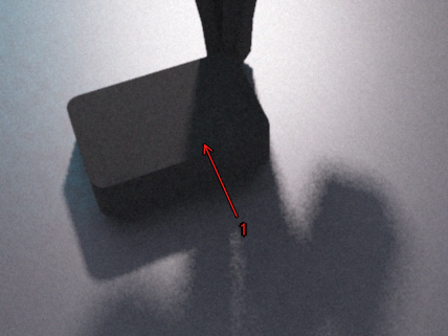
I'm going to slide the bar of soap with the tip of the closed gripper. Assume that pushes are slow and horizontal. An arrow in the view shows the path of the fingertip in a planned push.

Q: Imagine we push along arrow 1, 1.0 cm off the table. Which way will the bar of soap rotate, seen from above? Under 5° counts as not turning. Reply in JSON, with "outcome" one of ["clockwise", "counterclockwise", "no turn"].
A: {"outcome": "counterclockwise"}
